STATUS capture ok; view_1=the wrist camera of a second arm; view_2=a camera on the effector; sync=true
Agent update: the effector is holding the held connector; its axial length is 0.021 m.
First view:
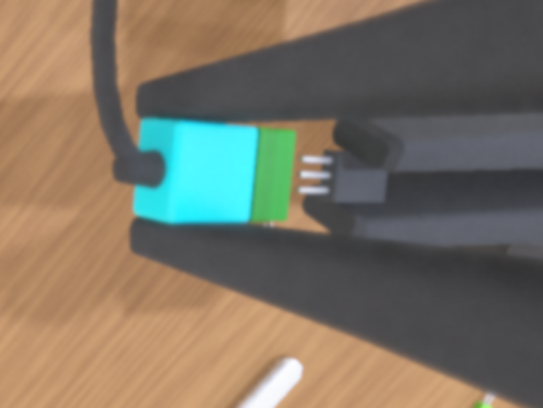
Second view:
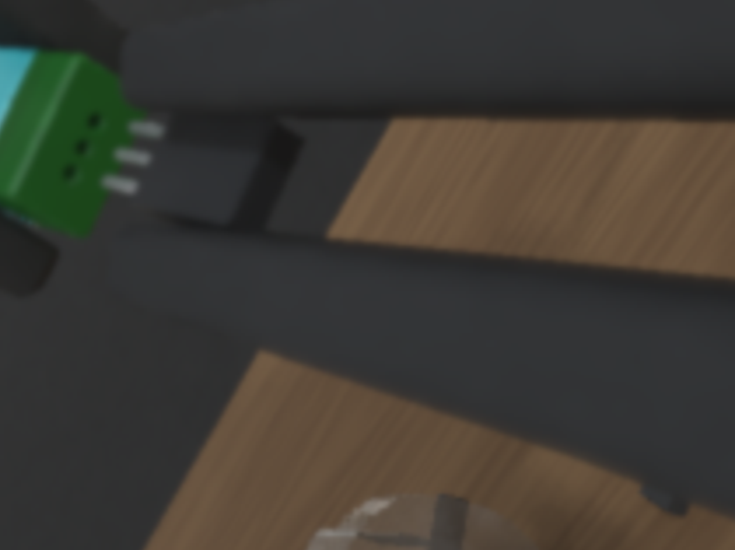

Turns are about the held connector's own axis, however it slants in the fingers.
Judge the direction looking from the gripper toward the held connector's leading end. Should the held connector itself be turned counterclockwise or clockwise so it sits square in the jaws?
Counterclockwise
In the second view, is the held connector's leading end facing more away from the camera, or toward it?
Away
